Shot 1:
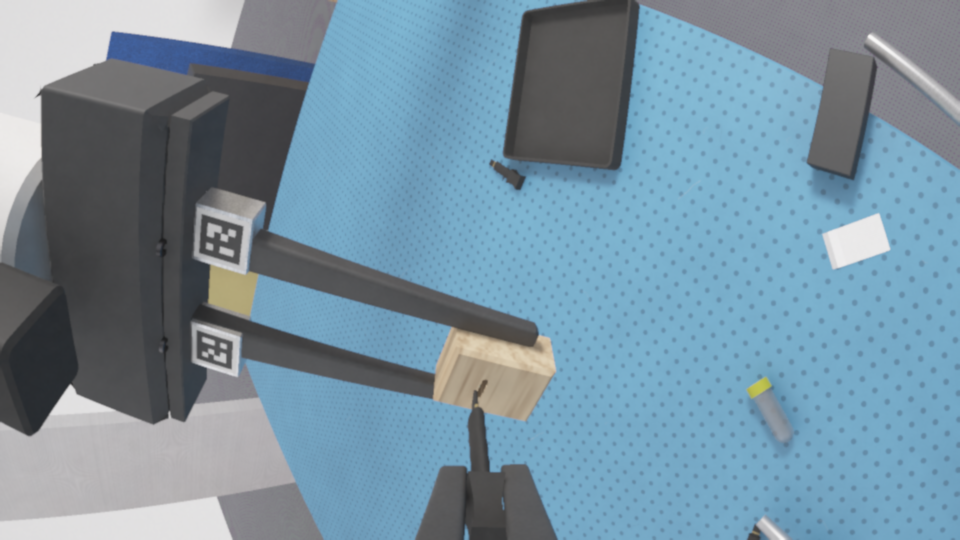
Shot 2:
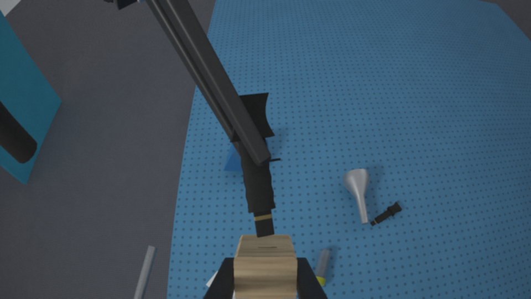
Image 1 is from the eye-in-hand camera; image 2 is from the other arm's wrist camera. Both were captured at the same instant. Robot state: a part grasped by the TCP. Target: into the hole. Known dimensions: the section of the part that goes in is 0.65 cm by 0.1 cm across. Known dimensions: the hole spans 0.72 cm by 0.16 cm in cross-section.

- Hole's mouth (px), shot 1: (481, 388)
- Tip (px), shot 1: (474, 398)
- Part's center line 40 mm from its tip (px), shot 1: (484, 512)
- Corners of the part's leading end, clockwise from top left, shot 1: (473, 389), (477, 389), (474, 408), (471, 407)
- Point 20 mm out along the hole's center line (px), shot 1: (483, 443)
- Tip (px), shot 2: (265, 235)
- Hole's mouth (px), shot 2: (267, 247)
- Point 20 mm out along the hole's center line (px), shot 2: (267, 194)
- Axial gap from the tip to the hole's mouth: 5.3 mm
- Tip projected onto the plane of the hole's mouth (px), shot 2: (265, 249)
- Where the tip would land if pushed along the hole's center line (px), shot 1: (474, 385)
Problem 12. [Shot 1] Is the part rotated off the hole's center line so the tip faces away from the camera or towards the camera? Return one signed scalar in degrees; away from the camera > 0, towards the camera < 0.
7.5
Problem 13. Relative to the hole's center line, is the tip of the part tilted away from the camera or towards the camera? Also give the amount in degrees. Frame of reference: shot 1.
Away, 7.5°
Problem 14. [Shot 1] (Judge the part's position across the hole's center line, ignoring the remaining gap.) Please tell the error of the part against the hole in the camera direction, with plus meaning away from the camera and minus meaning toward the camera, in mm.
-1.4 mm
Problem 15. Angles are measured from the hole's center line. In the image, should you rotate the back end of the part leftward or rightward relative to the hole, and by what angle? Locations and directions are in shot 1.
Leftward, 2.9°
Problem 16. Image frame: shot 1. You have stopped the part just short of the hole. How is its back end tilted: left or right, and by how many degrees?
Right, 2.9°
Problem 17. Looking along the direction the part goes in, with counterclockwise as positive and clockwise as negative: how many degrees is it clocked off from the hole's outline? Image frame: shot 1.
12.5°
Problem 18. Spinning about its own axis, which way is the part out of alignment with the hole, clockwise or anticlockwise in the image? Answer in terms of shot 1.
It's out anticlockwise.
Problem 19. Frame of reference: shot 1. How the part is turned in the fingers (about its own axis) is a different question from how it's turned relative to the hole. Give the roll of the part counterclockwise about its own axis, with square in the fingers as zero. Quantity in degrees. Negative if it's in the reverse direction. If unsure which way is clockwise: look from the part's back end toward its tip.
-7.8
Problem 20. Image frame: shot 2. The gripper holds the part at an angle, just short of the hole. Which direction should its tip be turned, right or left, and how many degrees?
Left, 8.0 degrees
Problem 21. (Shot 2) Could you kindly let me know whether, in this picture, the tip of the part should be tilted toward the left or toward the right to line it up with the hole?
The tip should be tilted toward the left.
